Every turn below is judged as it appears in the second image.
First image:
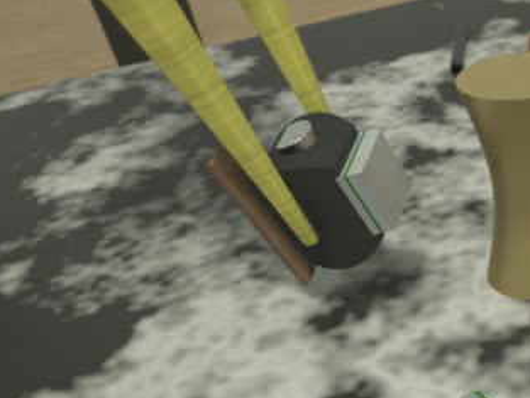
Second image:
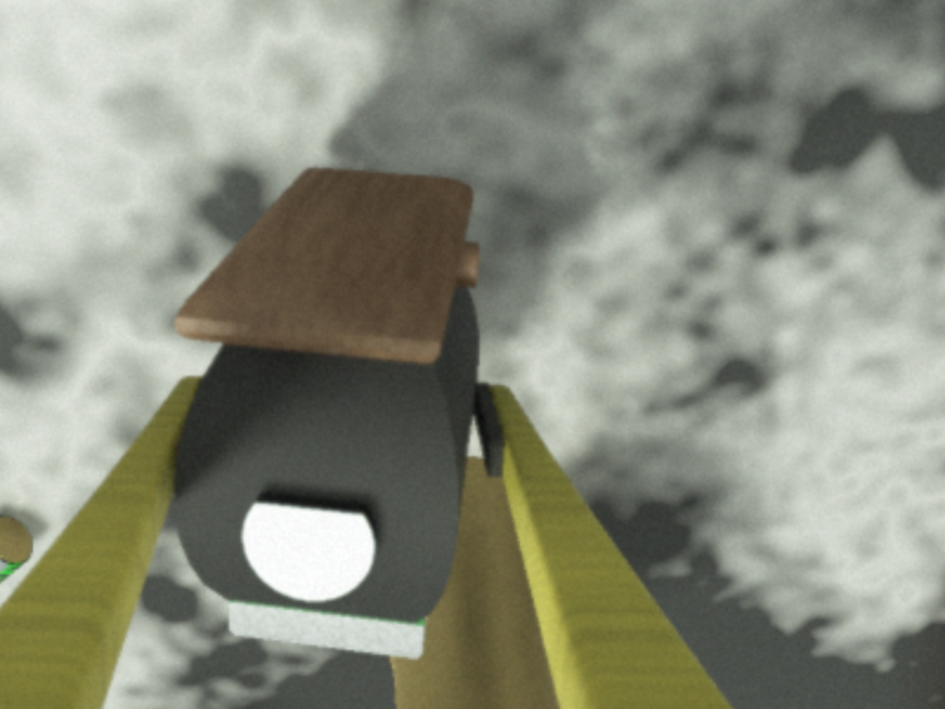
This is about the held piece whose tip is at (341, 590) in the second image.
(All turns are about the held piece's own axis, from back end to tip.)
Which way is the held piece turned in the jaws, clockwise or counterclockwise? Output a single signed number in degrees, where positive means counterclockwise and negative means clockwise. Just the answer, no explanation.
-9
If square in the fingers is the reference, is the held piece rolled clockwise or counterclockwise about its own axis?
clockwise
